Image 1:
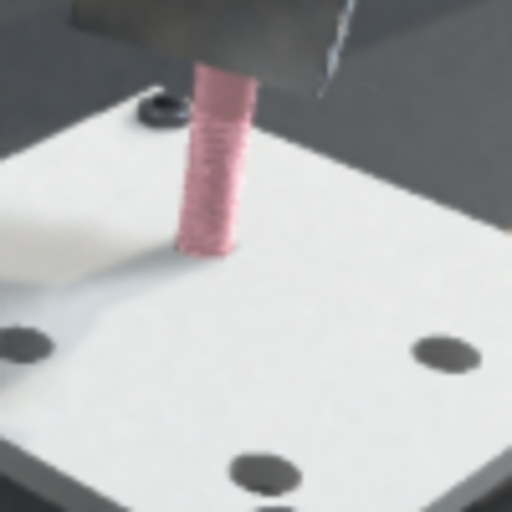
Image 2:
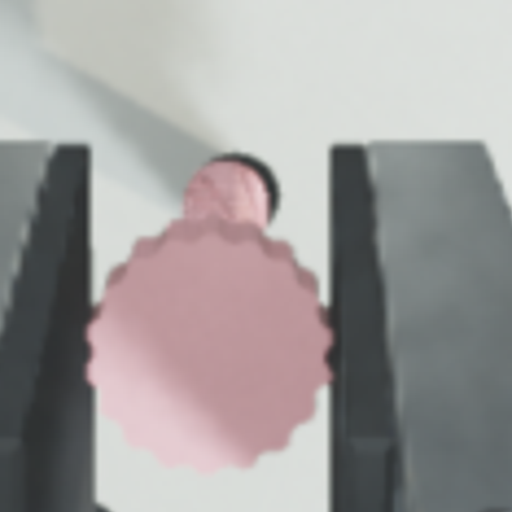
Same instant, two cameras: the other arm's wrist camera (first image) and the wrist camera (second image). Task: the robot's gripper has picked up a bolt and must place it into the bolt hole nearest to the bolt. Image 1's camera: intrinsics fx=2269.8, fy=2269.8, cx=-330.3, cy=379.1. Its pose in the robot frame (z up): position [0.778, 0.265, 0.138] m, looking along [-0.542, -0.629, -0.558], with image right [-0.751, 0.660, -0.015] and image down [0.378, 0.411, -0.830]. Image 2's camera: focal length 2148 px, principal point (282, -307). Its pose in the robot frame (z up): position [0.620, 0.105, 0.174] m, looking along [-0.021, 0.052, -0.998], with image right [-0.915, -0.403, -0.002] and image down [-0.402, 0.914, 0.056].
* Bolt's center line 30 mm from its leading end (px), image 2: (209, 347)
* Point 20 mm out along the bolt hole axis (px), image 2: (229, 286)
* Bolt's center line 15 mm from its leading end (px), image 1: (222, 114)
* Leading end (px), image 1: (204, 245)
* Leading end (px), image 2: (224, 199)
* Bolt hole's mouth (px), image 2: (236, 196)
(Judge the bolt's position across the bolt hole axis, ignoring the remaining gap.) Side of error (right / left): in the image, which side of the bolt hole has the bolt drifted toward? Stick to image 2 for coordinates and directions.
Left
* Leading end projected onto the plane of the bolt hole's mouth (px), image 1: (204, 247)
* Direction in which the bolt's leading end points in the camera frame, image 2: [0.00, -0.06, 1.00]
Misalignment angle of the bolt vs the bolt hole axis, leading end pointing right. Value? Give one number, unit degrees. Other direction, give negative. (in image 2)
0
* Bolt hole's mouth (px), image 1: (204, 242)
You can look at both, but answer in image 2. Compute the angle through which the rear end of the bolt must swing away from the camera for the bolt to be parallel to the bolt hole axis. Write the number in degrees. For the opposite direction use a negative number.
0
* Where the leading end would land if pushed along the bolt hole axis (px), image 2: (224, 198)
